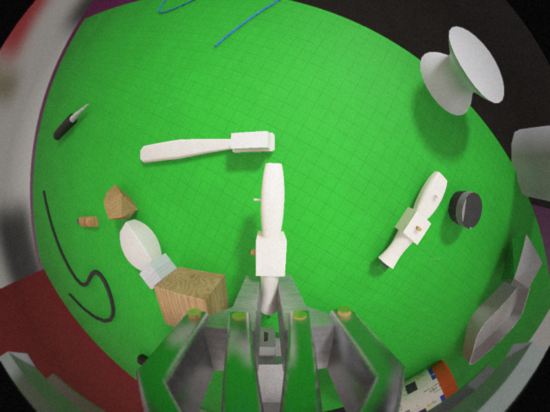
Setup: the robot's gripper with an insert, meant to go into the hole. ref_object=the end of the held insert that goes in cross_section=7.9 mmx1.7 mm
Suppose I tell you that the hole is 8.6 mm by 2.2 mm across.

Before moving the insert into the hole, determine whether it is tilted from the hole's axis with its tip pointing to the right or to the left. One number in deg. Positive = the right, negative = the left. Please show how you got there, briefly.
Tip at x=268, y=314
50 mm back along its center line: x=271, y=222
If it were straight, that would be at x=266, y=222
The difference has a component of 4.9 px to the right
At about 2.29 px/mm, that's 4.9 / 2.29 = 2.1 mm
Its back end leans asin(2.1 / 50) = 2° that way, so its tip points to the left
Final answer: -2
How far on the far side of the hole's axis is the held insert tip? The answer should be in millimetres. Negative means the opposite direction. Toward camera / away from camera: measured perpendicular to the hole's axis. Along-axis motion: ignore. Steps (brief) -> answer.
Tip at x=268, y=314, hole at x=265, y=336
Gap along the axis ≈ 12.0 mm
Pushed straight in, it lands at x=268, y=330
Its miss has a component of 5.6 px further from the camera
Scale that way ≈ 1.2 px/mm
Offset = 5.6 / 1.2 = 4.7 mm
Final answer: 4.7
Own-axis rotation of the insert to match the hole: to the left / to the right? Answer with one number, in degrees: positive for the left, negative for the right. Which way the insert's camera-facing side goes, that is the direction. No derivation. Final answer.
0
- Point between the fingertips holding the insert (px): x=268, y=294
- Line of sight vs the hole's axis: 45°
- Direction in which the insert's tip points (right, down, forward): [-0.03, 0.99, 0.11]
